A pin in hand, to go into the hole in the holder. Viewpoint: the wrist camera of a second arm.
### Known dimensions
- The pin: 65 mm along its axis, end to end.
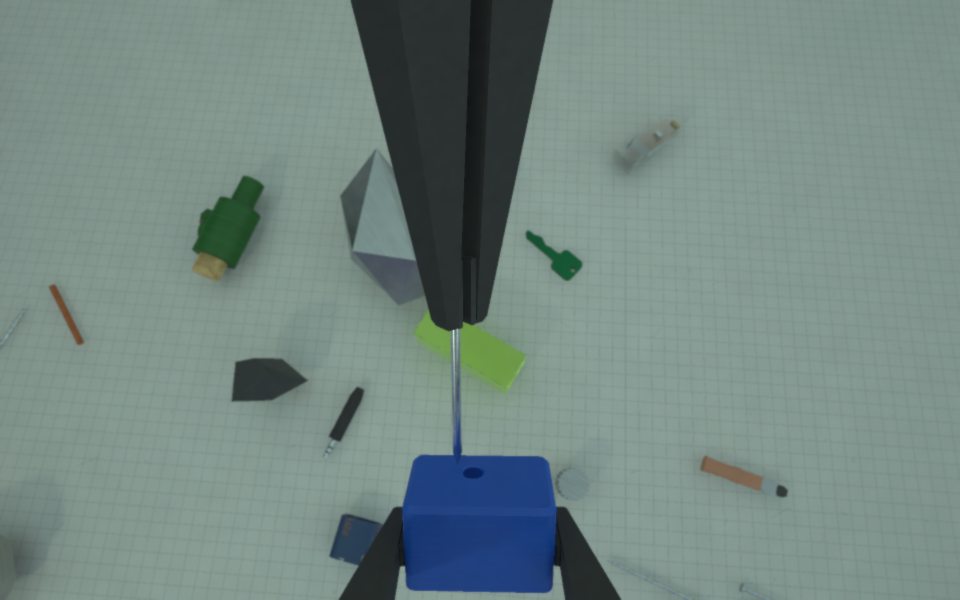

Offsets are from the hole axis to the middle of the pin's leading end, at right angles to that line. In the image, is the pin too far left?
Yes
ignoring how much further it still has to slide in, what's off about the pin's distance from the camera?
it's too far
